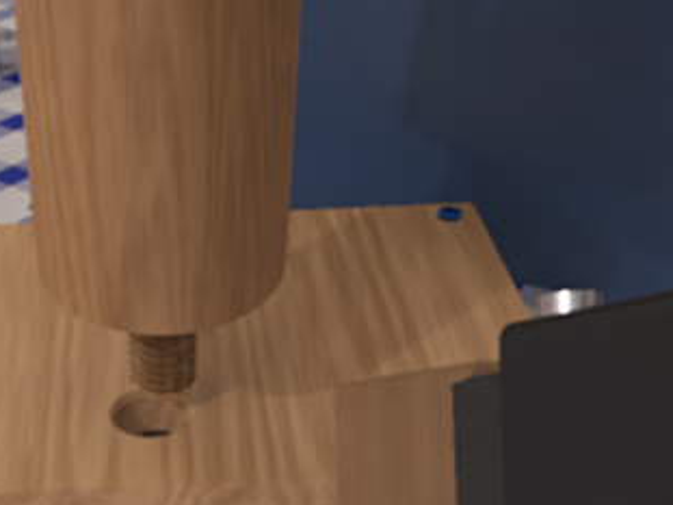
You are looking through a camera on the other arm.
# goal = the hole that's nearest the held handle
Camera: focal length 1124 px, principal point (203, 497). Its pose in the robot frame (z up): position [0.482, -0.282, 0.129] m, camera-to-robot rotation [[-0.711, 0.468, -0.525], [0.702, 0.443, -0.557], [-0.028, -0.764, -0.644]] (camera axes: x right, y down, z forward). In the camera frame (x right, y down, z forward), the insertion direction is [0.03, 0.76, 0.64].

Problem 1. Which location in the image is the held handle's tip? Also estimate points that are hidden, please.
(163, 376)
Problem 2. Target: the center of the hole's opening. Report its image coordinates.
(151, 411)
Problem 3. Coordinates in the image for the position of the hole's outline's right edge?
(188, 409)
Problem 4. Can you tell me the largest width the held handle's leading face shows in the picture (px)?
66
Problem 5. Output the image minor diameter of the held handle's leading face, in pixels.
44
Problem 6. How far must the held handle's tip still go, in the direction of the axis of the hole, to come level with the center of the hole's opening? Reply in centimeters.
0.47 cm
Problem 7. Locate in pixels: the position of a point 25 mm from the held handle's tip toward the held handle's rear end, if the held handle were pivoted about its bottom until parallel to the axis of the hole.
(153, 217)
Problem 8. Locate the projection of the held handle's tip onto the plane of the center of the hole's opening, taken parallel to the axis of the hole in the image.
(164, 403)
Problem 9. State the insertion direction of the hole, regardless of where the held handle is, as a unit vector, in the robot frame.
[0.00, 0.00, -1.00]
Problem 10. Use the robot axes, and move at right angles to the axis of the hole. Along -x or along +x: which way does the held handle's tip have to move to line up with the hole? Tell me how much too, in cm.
0.28 cm +x
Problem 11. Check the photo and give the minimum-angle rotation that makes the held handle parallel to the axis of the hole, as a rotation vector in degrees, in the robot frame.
[7, -3, 0]
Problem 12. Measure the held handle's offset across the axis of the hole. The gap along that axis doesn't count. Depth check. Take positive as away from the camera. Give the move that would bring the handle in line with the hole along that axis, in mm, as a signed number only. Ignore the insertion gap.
-1.9
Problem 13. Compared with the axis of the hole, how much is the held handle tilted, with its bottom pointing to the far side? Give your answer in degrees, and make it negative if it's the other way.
7.5
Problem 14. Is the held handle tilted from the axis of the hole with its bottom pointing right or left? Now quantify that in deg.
1.9° left
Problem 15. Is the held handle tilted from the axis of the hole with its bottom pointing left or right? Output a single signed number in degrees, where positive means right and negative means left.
-1.9
